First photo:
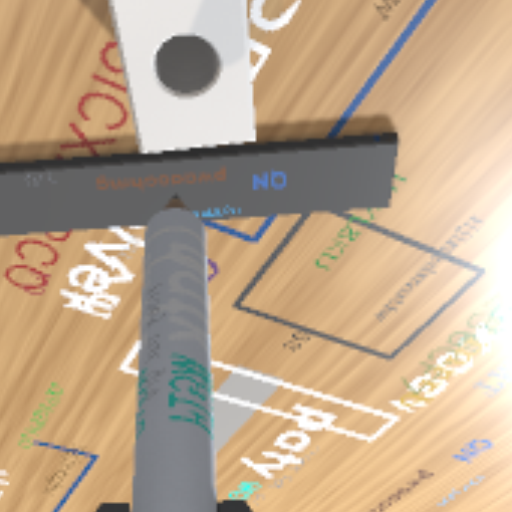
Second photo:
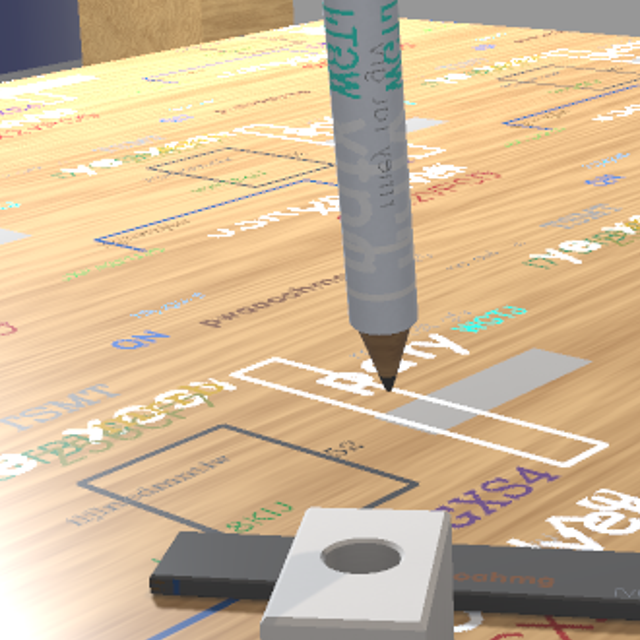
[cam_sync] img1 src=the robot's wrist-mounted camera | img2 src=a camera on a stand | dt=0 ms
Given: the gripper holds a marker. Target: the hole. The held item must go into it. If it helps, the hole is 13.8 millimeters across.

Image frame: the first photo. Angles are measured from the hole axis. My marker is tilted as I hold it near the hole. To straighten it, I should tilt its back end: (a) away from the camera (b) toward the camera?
a

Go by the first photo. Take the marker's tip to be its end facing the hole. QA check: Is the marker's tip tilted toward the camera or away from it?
The tip is tilted 11° away from the camera.

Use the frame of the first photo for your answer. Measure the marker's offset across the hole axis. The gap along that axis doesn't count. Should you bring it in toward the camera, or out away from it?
In toward the camera

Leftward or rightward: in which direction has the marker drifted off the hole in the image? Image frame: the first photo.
Leftward

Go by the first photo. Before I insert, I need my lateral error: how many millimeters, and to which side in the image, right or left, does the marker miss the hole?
3.0 mm, left
